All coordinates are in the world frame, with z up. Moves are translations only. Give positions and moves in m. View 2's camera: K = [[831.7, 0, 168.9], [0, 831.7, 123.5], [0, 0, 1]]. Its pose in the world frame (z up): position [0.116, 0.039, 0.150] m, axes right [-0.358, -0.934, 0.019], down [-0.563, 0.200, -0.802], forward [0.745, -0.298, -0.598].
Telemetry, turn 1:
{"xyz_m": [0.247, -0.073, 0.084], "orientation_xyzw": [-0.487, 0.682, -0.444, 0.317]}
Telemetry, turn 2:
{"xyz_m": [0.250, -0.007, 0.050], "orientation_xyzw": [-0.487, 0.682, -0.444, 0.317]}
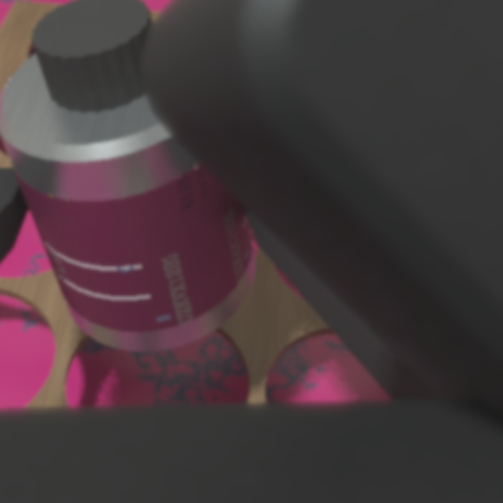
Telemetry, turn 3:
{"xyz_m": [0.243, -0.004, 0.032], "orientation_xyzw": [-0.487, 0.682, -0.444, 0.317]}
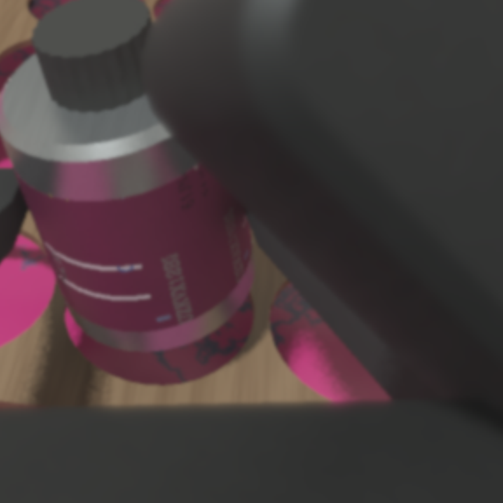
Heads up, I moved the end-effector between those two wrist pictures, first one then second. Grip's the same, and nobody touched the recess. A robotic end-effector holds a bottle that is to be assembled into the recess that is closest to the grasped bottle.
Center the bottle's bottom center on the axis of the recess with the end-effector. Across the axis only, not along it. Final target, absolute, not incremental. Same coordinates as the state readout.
[0.245, -0.005, 0.032]
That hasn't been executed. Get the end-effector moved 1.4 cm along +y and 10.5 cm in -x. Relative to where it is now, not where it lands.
[-0.105, 0.014, 0.000]
